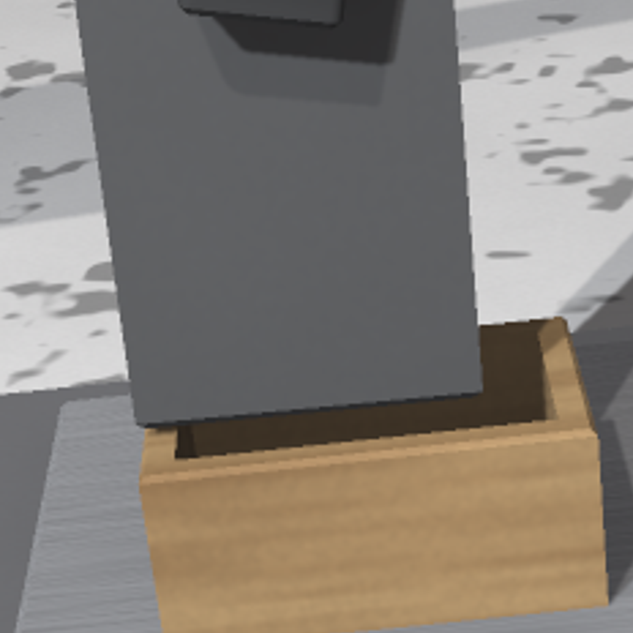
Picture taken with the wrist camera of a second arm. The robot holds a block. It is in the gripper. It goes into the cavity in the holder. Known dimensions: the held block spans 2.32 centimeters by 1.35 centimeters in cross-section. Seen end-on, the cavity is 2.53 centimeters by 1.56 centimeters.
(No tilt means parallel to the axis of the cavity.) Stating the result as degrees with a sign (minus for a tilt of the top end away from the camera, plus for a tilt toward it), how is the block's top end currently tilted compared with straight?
-2.0°
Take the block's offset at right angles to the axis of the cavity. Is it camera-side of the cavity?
No.
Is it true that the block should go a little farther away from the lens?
No
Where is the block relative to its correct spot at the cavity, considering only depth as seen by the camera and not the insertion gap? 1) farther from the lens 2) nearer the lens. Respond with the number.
1
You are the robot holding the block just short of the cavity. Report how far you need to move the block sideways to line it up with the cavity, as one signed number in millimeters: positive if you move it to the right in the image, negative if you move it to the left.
+4 mm
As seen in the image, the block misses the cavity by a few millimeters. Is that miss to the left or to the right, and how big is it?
To the left, 4 mm
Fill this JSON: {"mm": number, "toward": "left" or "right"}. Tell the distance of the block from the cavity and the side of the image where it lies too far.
{"mm": 4, "toward": "left"}
